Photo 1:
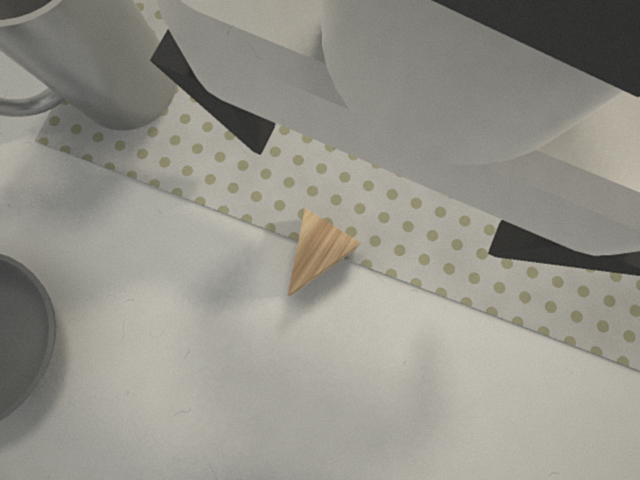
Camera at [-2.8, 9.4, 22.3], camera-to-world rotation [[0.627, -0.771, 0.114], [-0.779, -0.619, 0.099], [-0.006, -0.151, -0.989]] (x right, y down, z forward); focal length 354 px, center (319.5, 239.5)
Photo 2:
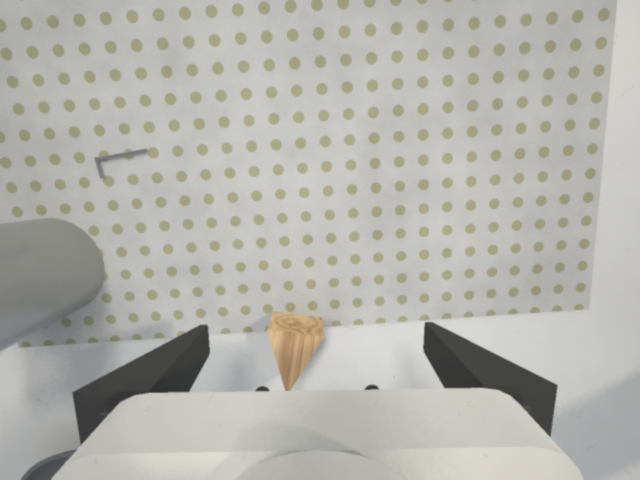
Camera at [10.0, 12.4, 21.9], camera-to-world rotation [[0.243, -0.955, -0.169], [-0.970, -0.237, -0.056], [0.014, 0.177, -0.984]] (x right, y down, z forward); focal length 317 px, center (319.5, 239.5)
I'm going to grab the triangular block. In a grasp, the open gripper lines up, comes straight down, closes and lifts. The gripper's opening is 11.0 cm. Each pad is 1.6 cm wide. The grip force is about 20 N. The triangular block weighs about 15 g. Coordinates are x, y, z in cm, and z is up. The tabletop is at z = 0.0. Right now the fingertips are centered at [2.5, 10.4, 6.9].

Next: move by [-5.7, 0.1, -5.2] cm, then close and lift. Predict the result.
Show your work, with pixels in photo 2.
Open fingertips: [217, 375] and [373, 373]
Their height above the table: 1.6 cm
Way in: clear.
The fingers overlap it by 1.4 cm from their tips.
Width at the pads: 1.2 cm
Once gripped, the pads press on it about 20° from head-on.
Weight: about 15 g
Center of mass: [294, 343], 2.2 cm horizontally from the middle of where it's gripped
The pads can hold that.
Answer: It's held firmly, and lifts cleanly.

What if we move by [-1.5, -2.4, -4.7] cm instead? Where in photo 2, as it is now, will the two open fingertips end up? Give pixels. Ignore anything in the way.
[264, 332] and [427, 330]

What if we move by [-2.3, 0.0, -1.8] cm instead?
[212, 359] and [401, 357]

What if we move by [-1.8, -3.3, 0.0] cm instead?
[265, 383] and [472, 380]

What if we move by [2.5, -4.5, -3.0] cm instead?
[307, 293] and [489, 291]

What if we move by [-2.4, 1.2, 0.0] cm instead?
[178, 374] and [388, 371]

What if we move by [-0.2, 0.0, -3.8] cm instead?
[228, 312] and [402, 310]

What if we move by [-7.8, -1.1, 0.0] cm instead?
[203, 469] and [401, 466]
